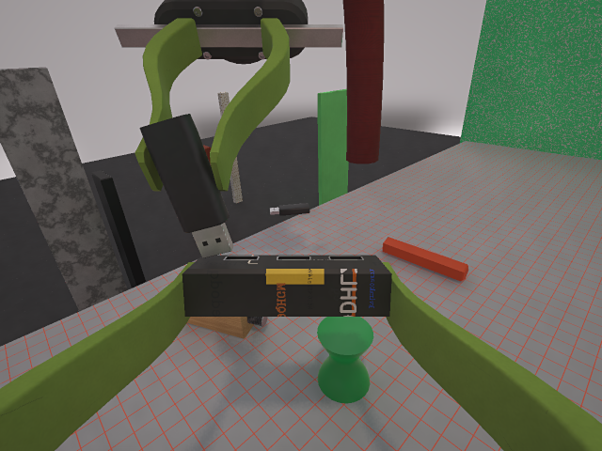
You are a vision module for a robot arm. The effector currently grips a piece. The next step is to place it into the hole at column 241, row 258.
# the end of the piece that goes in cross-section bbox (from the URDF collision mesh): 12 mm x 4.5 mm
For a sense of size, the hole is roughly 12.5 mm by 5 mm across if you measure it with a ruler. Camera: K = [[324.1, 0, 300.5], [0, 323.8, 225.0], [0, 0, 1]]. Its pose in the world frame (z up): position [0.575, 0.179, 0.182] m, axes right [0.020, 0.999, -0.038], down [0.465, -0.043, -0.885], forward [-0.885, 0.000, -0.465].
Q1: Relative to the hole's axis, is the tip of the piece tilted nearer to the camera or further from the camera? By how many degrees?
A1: further, 7 deg
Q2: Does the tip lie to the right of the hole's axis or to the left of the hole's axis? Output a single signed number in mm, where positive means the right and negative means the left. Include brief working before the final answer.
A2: Tip at x=218, y=252, hole at x=241, y=258
Gap along the axis ≈ 3.3 mm
Pushed straight in, it lands at x=218, y=260
Its miss has a component of 22.9 px to the left
Scale that way ≈ 2.59 px/mm
Offset = 22.9 / 2.59 = 8.8 mm
So: -8.8
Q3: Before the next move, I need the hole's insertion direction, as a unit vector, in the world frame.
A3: [0.30, -0.04, -0.95]
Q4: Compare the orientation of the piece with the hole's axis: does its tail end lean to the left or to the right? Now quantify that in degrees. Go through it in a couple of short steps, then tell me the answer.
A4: Tip at x=218, y=252
50 mm back along its center line: x=166, y=122
If it were straight, that would be at x=212, y=118
The difference has a component of 44.7 px to the left
At about 3.01 px/mm, that's 44.7 / 3.01 = 14.9 mm
Its tail end leans asin(14.9 / 50) = 17° that way, so its tip points to the right
So: left, 17 deg
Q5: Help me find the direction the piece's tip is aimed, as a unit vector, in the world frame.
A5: [0.12, 0.22, -0.97]
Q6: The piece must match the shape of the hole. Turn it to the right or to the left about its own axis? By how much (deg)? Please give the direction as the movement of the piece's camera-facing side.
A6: right, 1 deg
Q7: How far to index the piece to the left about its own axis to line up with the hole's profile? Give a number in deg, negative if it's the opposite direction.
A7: -1
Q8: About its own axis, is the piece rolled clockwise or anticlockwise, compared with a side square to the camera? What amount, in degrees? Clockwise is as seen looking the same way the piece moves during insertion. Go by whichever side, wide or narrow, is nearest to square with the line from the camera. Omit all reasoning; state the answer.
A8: clockwise, 22 deg
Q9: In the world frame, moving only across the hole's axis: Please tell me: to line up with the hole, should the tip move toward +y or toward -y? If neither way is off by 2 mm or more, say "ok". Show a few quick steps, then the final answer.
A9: Move to the right ≈ 8.9 mm, along [-0.19, 0.98, -0.10]
Move further from the camera ≈ 1.4 mm, along [-0.93, -0.21, -0.29]
y: 8.9 × 0.98 + 1.4 × -0.21 = 8.4 mm
So: +y
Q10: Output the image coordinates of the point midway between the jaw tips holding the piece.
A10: x=182, y=176
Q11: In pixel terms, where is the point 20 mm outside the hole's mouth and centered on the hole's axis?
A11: x=240, y=208
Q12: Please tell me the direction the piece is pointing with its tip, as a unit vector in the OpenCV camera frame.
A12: [0.26, 0.90, 0.35]
